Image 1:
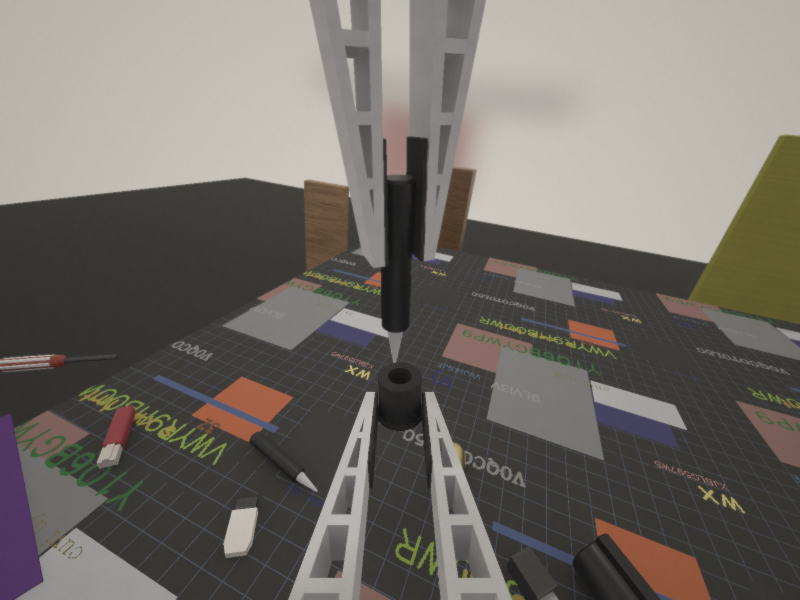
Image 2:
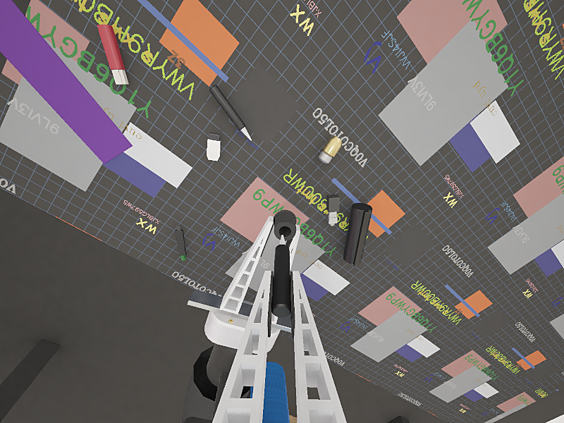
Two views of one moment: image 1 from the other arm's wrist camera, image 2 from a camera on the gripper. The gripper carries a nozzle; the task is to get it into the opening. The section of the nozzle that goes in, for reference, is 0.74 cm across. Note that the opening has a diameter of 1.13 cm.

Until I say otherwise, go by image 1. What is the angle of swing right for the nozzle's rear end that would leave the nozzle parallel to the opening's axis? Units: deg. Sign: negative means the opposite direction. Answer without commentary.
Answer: -1
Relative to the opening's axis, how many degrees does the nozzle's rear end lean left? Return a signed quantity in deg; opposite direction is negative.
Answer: -1
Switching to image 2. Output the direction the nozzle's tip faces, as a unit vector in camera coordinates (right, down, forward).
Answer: [0.01, -0.48, 0.88]
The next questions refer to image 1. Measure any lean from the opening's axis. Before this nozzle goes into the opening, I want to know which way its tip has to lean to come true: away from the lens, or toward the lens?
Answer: Toward the lens
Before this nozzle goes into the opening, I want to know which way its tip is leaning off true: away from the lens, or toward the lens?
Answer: Away from the lens
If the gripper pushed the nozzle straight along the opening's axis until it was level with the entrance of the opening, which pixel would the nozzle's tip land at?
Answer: (394, 375)
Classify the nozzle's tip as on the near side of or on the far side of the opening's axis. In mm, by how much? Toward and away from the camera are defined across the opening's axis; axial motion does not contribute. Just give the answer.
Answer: 0 mm
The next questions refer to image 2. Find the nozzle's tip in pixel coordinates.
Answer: (282, 235)
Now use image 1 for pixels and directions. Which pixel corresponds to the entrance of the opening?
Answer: (400, 375)
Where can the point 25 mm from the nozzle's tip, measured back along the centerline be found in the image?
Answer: (395, 315)
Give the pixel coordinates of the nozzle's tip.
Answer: (394, 361)
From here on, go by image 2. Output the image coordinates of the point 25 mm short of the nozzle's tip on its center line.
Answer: (282, 253)
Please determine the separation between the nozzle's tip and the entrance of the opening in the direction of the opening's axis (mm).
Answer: 8
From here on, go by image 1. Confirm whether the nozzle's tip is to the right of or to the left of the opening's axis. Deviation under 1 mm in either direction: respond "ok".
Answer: Left
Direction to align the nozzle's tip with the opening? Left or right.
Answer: Right
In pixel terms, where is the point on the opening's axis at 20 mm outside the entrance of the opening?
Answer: (400, 340)
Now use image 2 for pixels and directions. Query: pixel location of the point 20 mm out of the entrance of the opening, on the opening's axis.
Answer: (285, 243)
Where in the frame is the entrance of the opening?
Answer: (285, 231)
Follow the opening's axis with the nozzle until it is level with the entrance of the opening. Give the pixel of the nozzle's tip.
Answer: (282, 230)
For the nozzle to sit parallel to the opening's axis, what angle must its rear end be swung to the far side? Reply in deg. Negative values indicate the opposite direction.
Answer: -4
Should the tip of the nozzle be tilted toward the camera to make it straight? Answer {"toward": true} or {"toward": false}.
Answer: {"toward": false}
